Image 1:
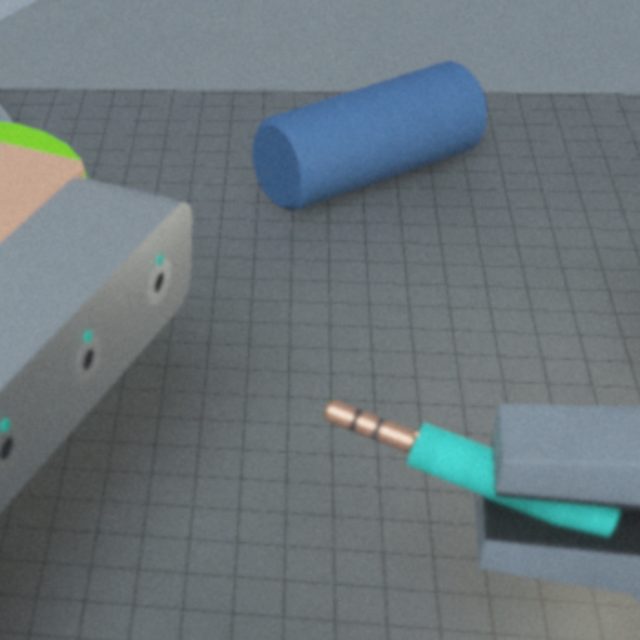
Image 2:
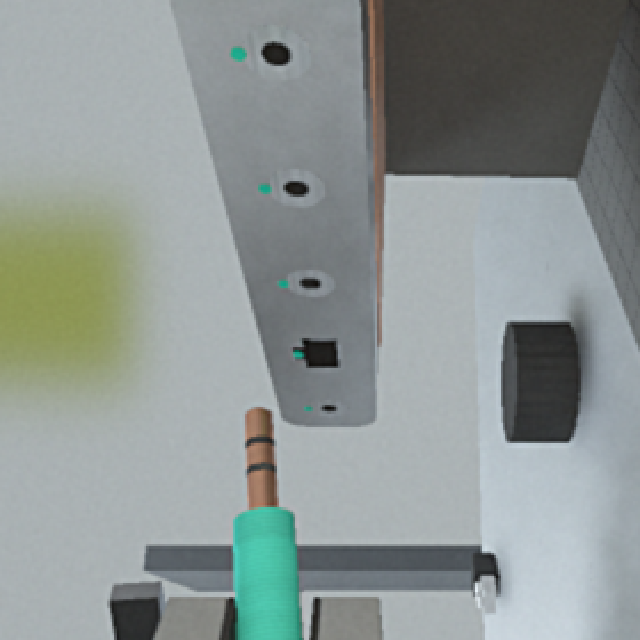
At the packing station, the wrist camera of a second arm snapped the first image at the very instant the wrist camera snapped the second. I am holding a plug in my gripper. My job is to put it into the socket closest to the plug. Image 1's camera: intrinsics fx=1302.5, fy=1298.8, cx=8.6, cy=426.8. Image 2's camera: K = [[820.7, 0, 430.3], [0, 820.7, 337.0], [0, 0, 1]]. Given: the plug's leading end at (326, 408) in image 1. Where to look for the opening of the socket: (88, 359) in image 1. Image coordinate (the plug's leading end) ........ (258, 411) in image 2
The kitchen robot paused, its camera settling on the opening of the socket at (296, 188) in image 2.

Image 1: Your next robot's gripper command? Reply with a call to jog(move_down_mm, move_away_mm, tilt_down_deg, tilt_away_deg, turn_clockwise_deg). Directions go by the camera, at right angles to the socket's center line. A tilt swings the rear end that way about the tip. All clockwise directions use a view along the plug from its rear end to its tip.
jog(3.7, -2.2, -4, -8, 0)
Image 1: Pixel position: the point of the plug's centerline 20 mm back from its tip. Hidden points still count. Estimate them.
(454, 459)
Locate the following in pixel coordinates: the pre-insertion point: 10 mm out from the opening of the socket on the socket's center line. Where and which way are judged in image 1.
(142, 376)
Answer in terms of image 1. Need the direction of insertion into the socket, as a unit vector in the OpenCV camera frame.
[-0.84, -0.30, 0.45]
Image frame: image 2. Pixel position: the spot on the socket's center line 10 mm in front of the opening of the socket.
(291, 240)
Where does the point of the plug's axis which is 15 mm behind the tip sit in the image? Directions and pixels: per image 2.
(264, 527)
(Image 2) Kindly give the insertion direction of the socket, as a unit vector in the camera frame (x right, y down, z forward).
[-0.01, -0.86, 0.52]
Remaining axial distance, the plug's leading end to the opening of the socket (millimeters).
39.6 mm
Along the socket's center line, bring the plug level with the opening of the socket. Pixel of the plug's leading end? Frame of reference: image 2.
(284, 169)
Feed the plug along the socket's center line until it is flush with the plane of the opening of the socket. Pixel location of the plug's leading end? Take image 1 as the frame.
(100, 339)
